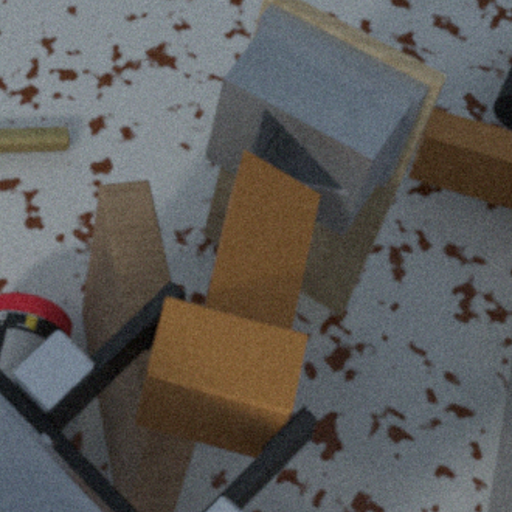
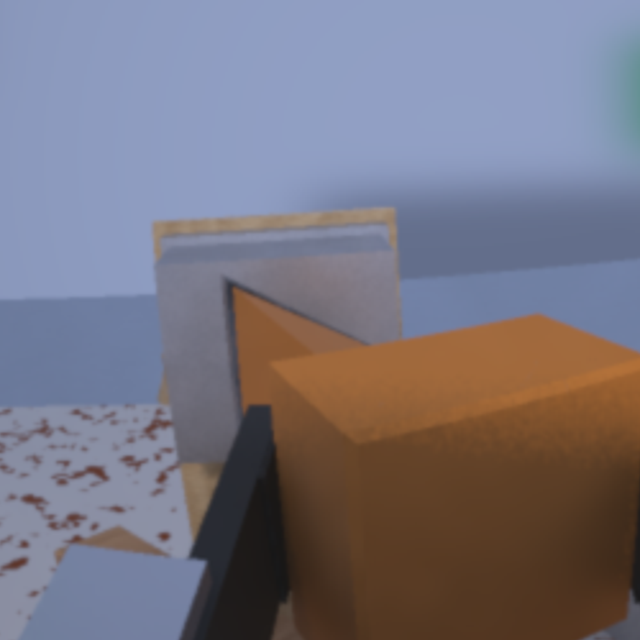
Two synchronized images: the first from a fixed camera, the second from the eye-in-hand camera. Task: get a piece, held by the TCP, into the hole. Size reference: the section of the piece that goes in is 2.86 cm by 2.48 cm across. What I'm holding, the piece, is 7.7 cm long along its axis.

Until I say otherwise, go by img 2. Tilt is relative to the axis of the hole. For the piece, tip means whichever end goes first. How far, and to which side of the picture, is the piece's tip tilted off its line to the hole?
19° to the left

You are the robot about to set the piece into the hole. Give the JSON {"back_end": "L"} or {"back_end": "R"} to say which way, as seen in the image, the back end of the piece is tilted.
{"back_end": "R"}

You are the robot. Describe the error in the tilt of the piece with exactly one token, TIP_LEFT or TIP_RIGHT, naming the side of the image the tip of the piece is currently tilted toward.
TIP_LEFT

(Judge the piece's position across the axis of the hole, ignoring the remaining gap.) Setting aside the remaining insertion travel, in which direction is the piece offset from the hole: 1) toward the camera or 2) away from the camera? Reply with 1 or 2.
1

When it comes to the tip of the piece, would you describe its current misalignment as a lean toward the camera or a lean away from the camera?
Toward

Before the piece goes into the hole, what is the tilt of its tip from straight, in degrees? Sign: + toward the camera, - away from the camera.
+2°
